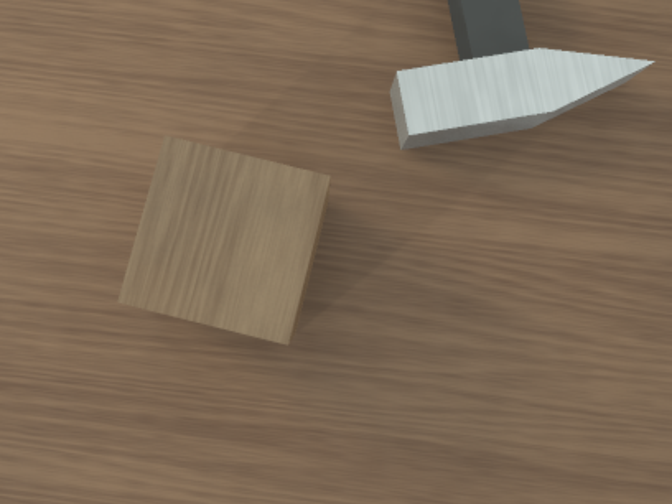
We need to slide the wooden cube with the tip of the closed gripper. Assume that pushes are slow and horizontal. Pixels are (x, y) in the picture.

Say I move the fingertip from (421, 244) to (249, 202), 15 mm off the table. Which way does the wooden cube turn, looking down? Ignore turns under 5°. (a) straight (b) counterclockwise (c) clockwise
b
